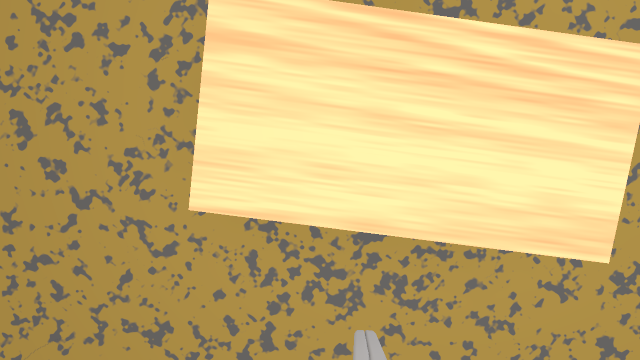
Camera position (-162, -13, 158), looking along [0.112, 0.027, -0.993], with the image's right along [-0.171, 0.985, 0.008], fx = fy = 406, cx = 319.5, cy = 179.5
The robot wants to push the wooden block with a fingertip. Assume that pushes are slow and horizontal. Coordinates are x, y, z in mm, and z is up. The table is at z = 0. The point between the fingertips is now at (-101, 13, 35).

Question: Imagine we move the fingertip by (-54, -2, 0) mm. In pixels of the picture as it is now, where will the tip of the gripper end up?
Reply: (390, 166)

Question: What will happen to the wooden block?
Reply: It slides along with almost no turn.

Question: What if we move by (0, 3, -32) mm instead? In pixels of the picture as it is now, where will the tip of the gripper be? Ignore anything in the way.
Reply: (363, 296)

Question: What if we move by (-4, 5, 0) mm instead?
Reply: (381, 326)
